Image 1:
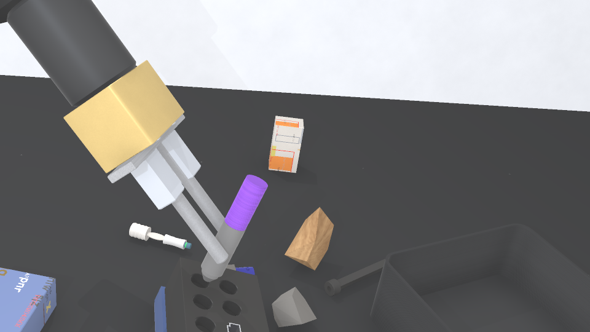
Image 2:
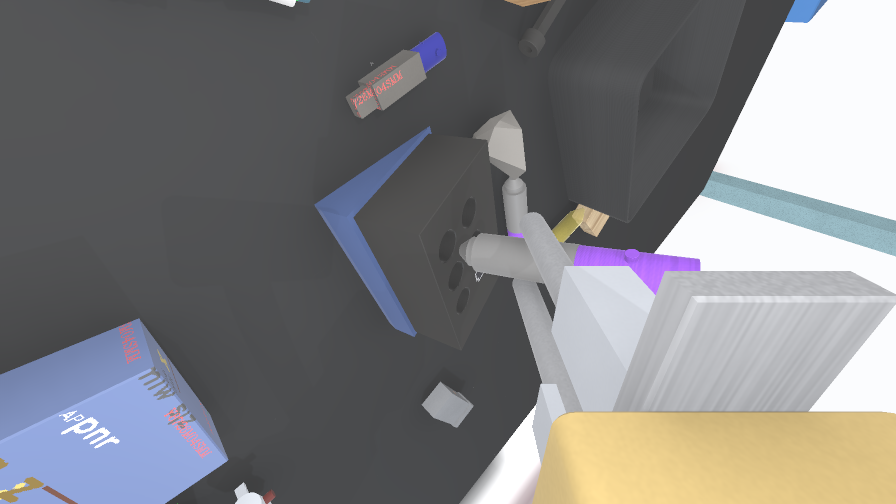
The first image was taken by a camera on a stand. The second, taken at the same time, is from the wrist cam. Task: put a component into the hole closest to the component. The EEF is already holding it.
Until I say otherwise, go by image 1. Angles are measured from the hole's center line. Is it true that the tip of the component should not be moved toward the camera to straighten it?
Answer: Yes
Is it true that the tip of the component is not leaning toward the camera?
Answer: No
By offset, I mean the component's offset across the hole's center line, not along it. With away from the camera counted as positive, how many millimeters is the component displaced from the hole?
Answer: -3 mm
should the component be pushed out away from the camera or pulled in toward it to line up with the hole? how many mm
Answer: pushed out away from the camera, 3 mm
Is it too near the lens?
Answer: Yes
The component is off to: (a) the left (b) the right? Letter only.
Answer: b
